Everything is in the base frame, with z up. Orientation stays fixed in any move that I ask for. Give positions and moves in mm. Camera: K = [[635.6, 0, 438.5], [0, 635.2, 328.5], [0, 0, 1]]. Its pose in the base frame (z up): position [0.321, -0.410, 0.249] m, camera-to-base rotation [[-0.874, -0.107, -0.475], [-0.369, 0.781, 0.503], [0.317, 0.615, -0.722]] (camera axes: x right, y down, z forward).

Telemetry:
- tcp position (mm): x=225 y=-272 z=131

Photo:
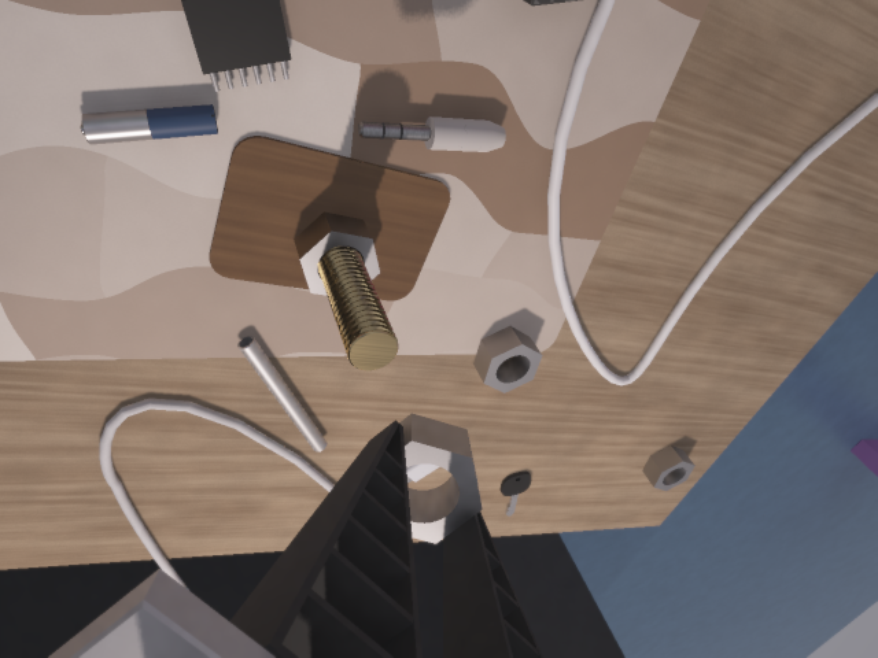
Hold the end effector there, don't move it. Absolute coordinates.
x=225 y=-272 z=131
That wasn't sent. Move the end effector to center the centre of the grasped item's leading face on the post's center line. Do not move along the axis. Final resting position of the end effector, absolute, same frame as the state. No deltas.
x=231 y=-277 z=131
